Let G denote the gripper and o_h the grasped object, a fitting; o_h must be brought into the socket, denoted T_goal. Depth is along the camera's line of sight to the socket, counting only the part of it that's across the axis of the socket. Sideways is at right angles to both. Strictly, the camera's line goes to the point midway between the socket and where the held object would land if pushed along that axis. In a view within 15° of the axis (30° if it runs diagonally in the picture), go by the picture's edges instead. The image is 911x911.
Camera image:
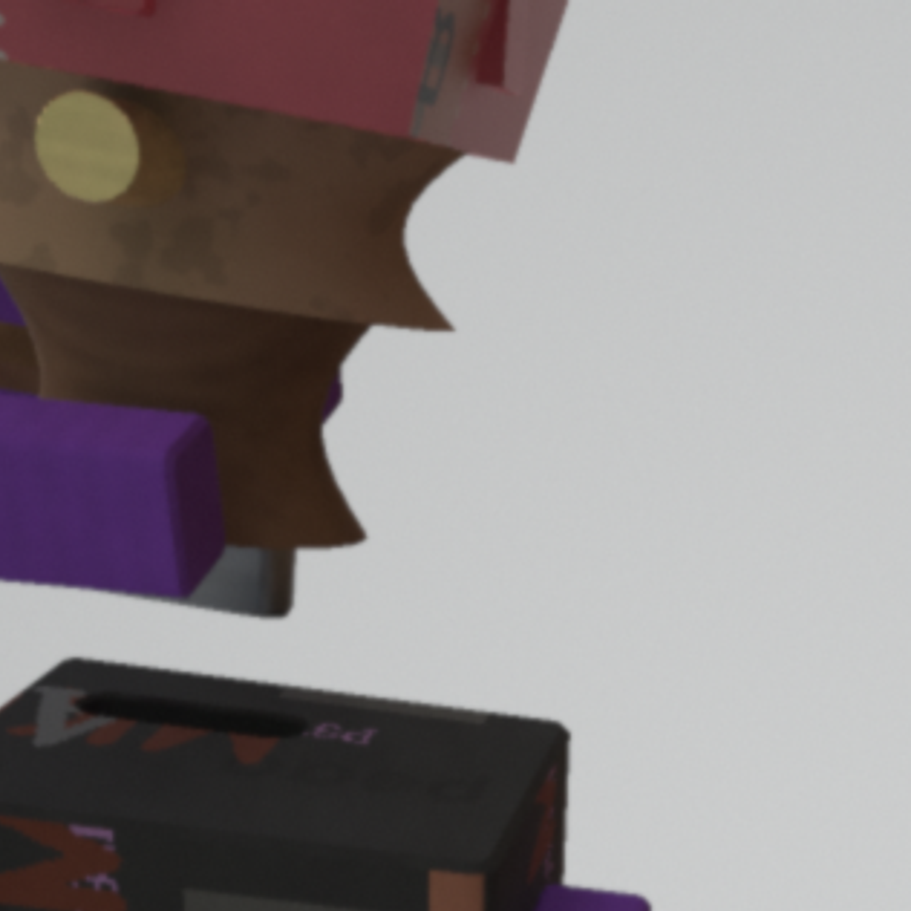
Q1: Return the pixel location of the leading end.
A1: [179, 599]
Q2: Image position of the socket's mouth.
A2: [193, 715]
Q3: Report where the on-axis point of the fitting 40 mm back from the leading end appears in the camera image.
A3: [194, 41]
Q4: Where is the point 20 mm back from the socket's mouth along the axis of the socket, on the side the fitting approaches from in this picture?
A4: [181, 470]
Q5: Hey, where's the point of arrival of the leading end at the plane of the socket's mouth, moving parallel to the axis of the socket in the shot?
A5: [186, 726]
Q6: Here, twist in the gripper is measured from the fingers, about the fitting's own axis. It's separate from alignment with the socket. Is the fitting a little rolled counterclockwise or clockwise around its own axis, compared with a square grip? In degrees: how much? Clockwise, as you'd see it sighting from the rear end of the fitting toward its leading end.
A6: Clockwise, 2 deg
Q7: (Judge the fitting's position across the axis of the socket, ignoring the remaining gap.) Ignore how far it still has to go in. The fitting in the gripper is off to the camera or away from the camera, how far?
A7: To the camera, 2.6 mm.
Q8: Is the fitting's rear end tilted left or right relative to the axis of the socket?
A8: Right
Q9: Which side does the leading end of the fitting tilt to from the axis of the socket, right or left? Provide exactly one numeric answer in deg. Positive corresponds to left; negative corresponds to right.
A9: +4
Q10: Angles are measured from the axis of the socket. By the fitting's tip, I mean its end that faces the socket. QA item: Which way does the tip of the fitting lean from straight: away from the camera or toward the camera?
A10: The tip leans 6° toward the camera.
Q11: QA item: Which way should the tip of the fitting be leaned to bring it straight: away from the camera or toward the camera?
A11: The tip should be leaned 6° away from the camera.
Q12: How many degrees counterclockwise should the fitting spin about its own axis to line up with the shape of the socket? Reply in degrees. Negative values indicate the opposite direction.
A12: 0
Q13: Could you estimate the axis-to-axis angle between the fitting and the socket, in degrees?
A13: 8 deg
